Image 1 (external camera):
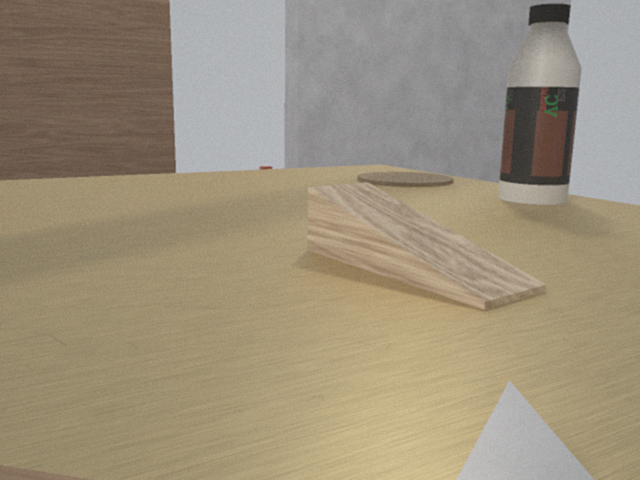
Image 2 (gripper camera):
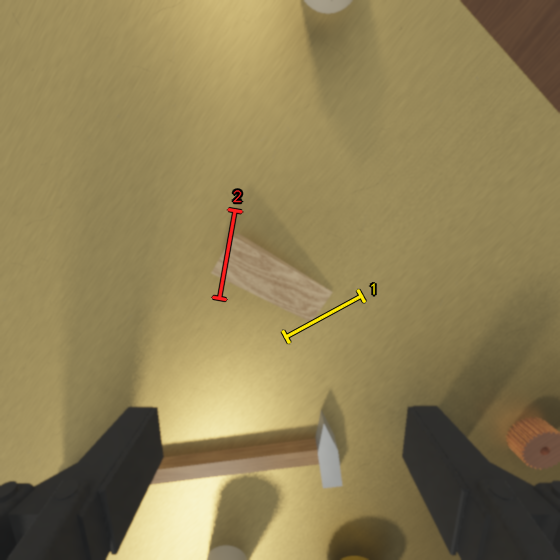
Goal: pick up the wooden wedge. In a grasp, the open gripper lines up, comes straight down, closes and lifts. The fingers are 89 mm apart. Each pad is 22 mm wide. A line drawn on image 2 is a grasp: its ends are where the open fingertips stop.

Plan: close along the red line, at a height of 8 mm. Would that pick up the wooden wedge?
Yes.
